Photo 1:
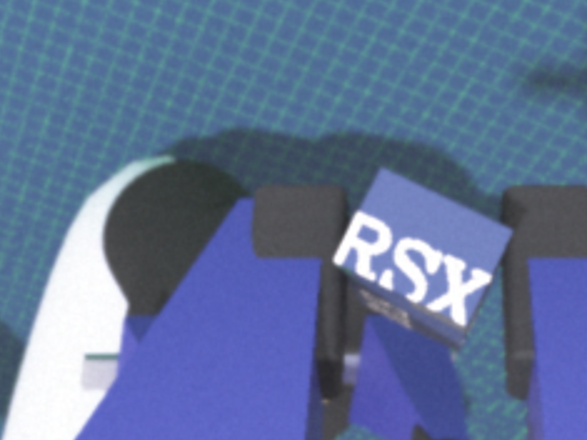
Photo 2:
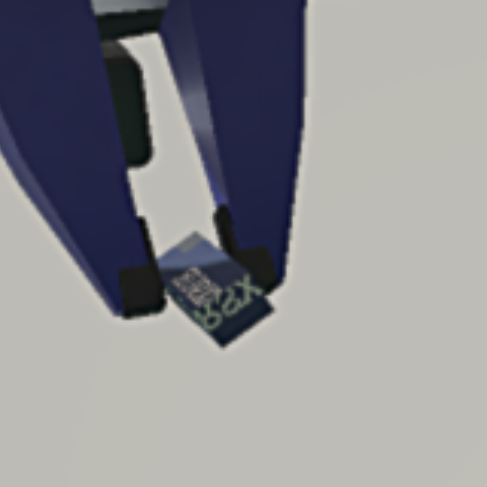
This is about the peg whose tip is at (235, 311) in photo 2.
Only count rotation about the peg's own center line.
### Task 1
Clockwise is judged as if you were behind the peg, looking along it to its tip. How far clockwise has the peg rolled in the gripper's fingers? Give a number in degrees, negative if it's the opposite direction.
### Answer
26
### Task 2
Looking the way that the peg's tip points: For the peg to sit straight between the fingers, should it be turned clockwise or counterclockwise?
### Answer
counterclockwise
